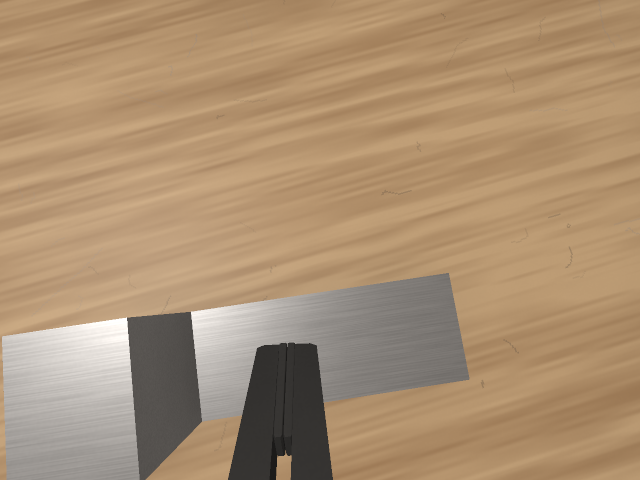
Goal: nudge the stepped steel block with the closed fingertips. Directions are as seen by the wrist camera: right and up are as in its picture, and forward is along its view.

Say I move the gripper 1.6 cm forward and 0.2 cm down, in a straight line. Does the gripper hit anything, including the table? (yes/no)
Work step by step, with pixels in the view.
Path of the gripper's tip: (288, 352) to (292, 346)
Height above the table: 5.0 cm to 3.4 cm
Nothing is in the way.
Answer: no

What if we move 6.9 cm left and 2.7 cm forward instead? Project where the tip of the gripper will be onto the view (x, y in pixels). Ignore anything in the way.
(105, 332)

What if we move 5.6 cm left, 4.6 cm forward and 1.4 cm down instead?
(160, 355)

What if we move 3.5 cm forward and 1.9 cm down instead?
(295, 376)

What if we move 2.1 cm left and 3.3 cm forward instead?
(240, 328)
